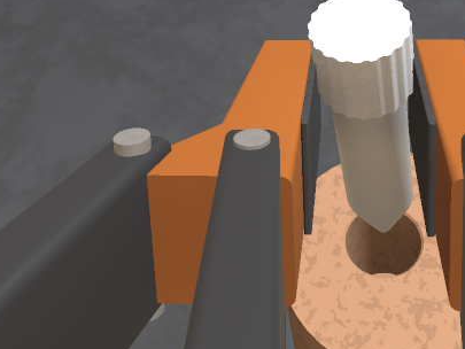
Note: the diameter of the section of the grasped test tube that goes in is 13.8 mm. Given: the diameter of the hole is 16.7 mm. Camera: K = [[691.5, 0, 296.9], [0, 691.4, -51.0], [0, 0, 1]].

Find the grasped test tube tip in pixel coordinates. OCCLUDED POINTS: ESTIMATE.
(383, 224)
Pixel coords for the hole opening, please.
(383, 239)
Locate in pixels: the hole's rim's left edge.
(345, 239)
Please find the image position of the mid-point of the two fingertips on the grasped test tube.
(364, 84)
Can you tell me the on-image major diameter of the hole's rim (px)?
76
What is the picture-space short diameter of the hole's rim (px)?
68
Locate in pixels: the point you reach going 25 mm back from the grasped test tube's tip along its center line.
(375, 155)
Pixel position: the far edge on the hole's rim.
(381, 206)
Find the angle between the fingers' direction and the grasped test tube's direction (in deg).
64
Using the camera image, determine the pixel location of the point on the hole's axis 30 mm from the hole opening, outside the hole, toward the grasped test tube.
(379, 149)
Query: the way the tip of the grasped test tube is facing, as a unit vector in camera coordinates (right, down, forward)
[0.14, 0.78, 0.60]
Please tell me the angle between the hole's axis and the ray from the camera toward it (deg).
33
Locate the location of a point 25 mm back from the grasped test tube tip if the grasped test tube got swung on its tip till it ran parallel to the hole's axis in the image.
(380, 149)
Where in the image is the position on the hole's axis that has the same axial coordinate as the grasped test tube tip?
(382, 231)
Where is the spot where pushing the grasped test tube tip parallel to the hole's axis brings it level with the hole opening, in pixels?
(383, 233)
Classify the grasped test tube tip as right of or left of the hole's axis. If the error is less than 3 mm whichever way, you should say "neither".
neither
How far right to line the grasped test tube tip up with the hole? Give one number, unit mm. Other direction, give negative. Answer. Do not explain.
-0.2
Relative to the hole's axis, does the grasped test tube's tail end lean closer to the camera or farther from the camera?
closer
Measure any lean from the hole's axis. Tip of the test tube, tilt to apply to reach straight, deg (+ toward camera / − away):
4°
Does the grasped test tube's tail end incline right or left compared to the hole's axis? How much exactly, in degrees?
3° left
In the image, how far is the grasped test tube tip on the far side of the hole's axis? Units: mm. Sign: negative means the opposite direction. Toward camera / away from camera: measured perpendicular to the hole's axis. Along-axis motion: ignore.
1.5
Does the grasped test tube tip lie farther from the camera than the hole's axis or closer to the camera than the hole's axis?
farther
